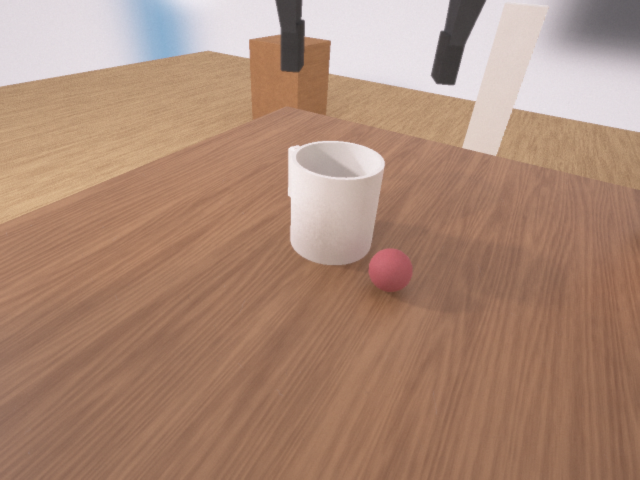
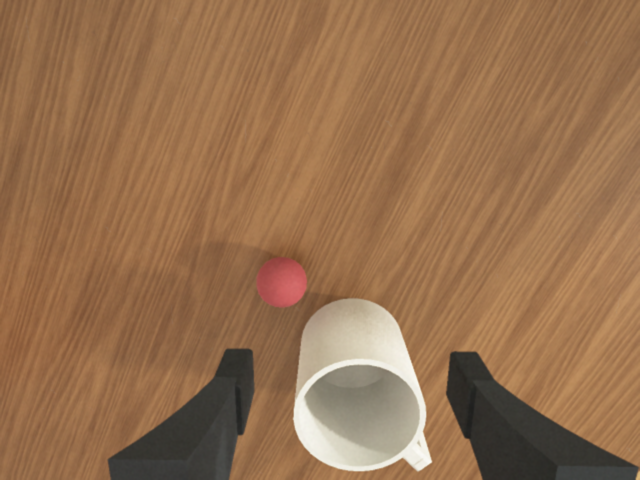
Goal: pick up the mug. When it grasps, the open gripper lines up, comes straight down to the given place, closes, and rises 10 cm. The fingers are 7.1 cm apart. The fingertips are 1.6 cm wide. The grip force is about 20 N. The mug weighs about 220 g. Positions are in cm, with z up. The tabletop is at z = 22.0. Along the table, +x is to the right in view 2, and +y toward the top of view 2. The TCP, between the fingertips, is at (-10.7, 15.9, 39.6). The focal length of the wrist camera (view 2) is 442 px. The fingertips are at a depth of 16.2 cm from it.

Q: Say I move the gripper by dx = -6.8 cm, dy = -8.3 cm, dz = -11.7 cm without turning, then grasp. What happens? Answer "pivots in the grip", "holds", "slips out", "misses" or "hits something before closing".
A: hits something before closing

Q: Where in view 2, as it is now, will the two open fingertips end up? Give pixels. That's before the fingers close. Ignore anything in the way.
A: (185, 379) and (290, 381)

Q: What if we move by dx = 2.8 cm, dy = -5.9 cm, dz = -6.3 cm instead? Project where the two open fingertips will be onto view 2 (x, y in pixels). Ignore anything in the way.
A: (327, 401) and (459, 402)

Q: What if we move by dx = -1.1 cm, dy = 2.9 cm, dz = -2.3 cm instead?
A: (232, 274) and (409, 276)

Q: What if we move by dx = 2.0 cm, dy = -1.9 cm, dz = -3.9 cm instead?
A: (312, 361) and (466, 362)

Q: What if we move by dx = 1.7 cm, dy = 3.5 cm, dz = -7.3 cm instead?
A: (306, 228) and (447, 229)

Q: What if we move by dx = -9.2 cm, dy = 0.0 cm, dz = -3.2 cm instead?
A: (56, 328) and (216, 330)

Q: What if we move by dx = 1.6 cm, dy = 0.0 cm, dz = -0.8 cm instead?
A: (298, 360) and (483, 362)
